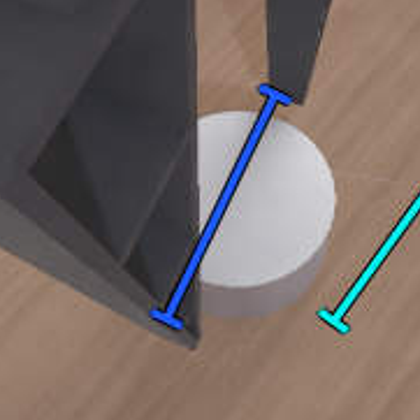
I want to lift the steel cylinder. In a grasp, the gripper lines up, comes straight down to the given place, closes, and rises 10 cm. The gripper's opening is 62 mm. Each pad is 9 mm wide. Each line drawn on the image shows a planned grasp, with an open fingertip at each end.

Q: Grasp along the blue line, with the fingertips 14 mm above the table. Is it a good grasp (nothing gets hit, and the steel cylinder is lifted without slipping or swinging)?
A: Yes.
